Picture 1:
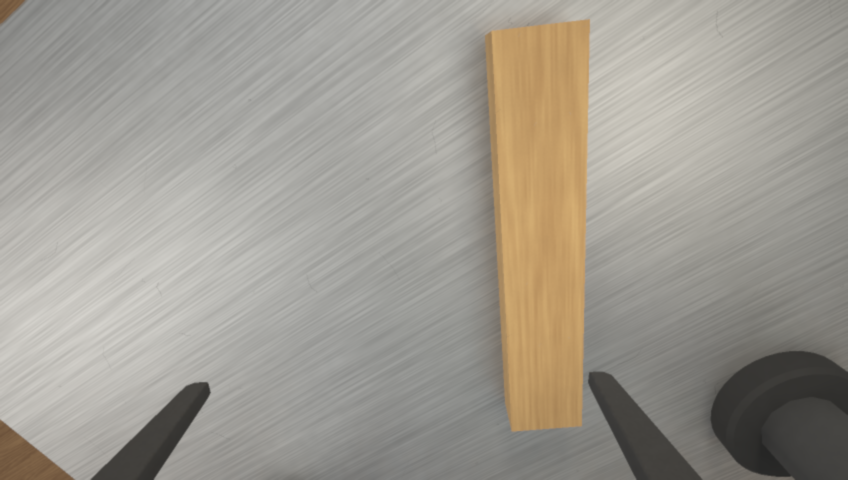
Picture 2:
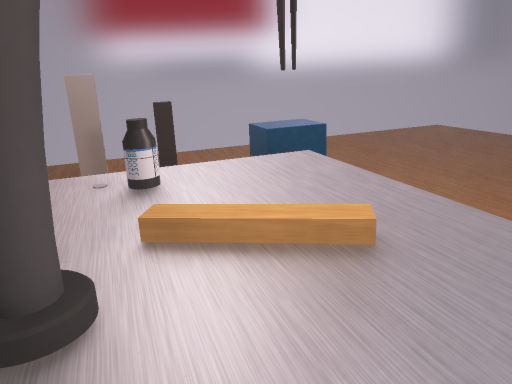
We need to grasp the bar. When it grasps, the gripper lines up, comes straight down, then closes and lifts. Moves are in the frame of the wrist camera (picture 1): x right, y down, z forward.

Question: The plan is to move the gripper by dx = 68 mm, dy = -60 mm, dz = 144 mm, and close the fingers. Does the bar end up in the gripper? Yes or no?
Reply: Yes

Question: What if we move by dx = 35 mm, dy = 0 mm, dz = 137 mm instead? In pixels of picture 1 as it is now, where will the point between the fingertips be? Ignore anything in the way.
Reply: (476, 302)
